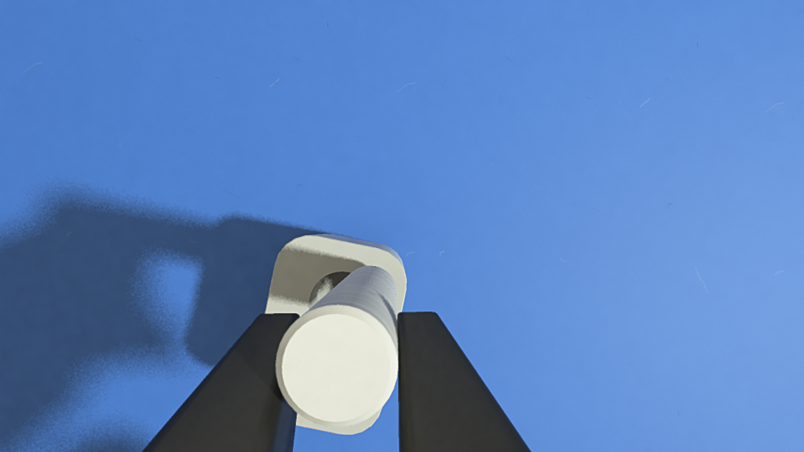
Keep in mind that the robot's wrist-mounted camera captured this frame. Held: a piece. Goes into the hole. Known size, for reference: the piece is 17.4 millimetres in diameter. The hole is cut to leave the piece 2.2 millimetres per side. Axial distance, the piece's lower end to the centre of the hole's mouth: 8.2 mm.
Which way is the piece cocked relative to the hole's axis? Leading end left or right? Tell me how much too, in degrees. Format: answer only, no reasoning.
0°
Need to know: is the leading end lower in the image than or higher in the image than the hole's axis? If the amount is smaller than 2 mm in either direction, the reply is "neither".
higher
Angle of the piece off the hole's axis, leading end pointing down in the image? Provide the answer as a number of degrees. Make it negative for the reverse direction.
0
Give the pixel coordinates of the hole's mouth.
(342, 304)
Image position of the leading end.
(370, 293)
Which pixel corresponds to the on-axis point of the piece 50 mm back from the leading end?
(359, 316)
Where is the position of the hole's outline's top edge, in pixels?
(342, 271)
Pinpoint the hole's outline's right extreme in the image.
(375, 304)
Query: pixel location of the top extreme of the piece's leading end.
(370, 269)
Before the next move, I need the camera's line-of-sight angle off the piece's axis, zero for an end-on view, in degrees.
7°
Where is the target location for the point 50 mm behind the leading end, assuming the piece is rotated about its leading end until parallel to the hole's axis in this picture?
(360, 318)
